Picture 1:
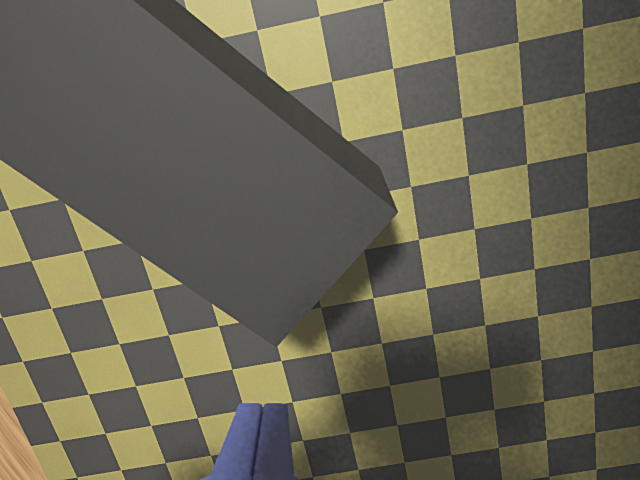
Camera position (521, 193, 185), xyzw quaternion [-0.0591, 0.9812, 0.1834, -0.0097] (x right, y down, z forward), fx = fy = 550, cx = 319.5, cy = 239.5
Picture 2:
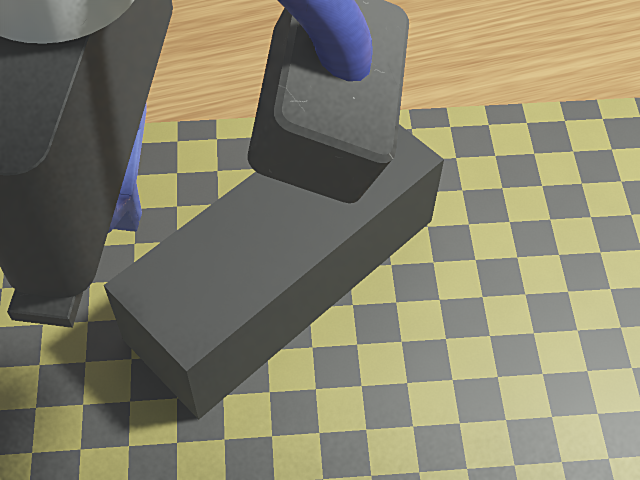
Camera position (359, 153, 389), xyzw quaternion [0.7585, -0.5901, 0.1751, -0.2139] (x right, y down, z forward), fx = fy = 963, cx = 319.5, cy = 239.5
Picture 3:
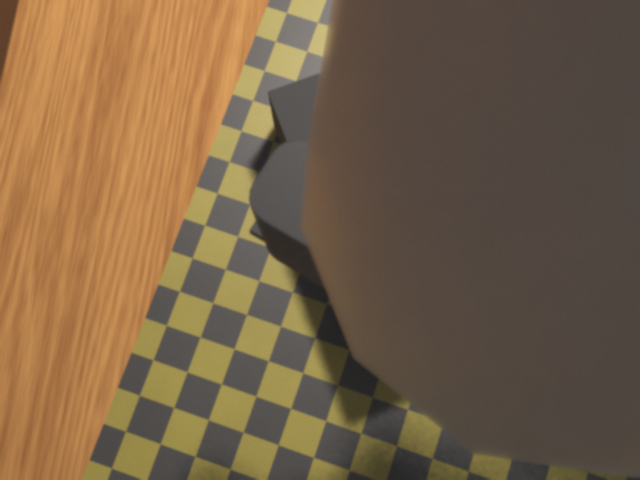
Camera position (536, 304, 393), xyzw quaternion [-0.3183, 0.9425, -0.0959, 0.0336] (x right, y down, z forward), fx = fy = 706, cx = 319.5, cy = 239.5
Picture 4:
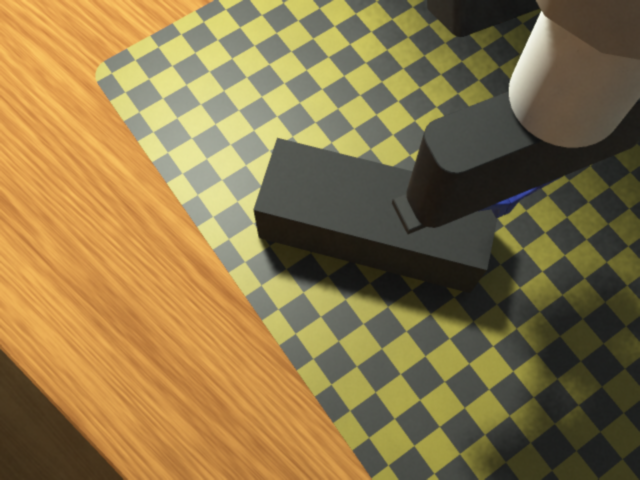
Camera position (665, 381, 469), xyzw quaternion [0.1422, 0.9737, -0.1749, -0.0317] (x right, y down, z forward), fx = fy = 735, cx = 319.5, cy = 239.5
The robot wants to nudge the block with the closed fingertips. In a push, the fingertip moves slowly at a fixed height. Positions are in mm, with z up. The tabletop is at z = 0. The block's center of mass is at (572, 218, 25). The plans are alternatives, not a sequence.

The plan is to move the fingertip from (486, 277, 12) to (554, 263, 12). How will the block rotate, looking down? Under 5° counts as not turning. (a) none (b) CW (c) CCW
b

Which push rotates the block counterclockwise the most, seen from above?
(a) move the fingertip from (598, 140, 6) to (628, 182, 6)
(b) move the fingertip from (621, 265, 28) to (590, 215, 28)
(a)
